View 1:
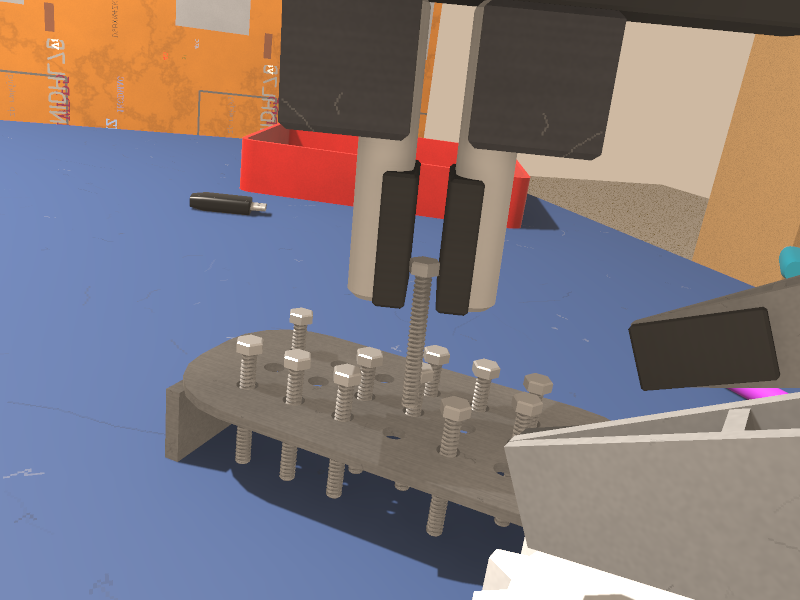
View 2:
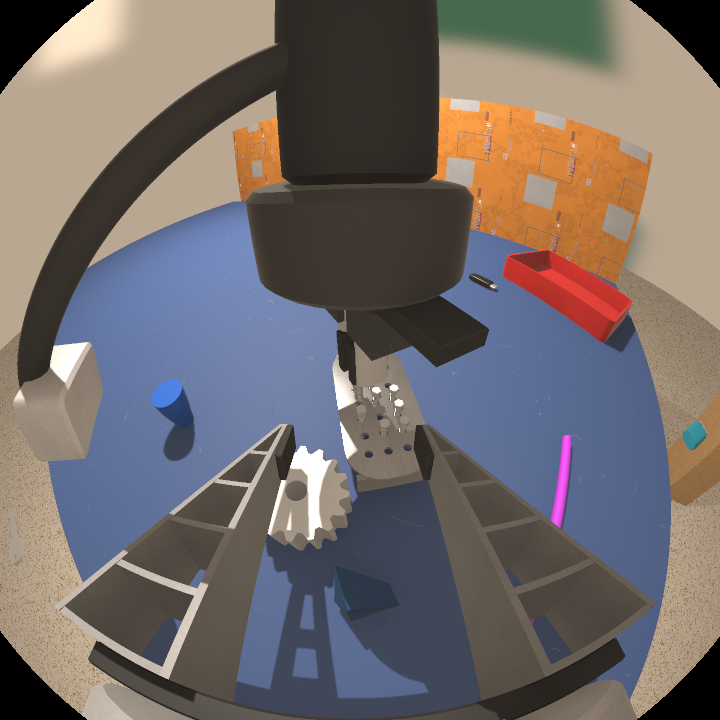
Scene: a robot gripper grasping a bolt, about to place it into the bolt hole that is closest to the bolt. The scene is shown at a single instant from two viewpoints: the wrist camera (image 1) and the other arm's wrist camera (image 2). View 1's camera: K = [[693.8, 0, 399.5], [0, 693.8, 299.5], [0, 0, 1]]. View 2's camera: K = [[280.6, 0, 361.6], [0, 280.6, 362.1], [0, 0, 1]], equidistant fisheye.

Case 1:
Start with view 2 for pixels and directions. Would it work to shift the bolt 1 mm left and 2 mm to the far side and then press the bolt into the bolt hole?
Yes. It's already straight, so go ahead.
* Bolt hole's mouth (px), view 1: [394, 433]
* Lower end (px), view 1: [409, 404]
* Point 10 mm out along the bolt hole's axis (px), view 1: [401, 381]
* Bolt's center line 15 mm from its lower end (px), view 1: [418, 323]
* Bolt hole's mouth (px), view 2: [358, 404]
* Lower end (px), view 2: [360, 399]
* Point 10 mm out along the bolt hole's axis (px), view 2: [357, 391]
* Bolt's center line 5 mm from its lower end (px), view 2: [359, 392]
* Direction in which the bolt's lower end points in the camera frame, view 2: [0.01, 0.75, 0.66]
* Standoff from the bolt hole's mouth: 6 mm
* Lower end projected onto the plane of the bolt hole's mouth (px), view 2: [360, 406]
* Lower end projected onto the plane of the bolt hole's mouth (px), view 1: [405, 433]

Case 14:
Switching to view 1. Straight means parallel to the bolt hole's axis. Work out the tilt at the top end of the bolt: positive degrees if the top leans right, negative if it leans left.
-2°

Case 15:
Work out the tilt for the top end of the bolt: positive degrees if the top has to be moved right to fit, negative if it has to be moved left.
+2°

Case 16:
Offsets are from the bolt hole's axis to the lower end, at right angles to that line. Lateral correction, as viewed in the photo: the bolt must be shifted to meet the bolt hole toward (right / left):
Left
